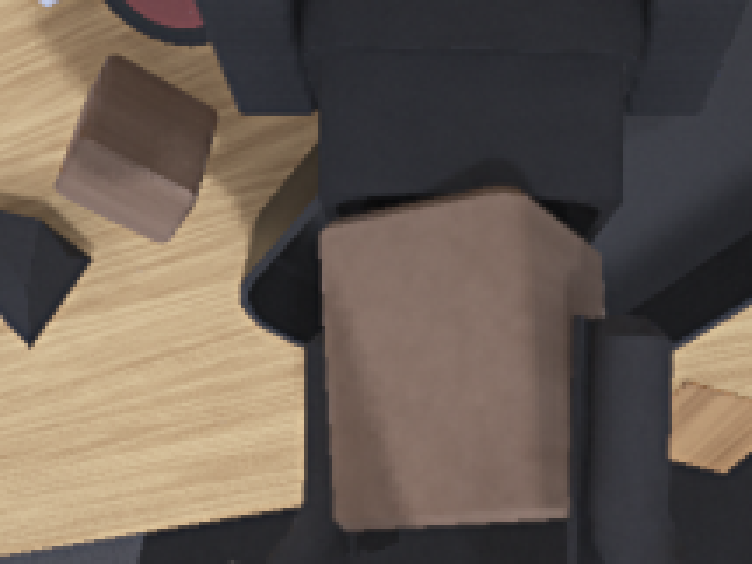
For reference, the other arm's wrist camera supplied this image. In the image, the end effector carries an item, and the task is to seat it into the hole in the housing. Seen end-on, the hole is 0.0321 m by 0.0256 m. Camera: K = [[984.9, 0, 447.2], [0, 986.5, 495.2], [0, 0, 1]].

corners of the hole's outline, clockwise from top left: [330, 195], [610, 201], [562, 266], [355, 262]
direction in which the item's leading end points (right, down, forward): [-0.06, -1.00, 0.03]
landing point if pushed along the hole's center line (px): [468, 222]
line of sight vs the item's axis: 73.8°
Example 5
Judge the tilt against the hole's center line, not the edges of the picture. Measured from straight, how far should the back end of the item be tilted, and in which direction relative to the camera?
4.3°, away from the camera
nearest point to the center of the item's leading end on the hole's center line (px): [463, 250]
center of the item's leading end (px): [468, 237]
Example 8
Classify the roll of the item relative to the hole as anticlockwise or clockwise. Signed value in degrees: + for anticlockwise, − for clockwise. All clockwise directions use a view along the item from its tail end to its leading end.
+26.5
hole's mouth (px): [464, 236]
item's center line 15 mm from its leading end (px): [477, 384]
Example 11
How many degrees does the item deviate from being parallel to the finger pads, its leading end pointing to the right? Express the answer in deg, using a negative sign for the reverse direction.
-6.0
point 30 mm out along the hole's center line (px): [459, 514]
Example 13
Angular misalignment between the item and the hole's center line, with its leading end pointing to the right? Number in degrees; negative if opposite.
-4.3
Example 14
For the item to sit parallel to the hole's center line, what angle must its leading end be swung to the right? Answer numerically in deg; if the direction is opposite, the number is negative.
+4.3
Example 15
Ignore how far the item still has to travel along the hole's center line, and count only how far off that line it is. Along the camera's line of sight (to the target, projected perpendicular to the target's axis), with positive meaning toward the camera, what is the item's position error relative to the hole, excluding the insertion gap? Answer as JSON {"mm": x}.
{"mm": 6.2}
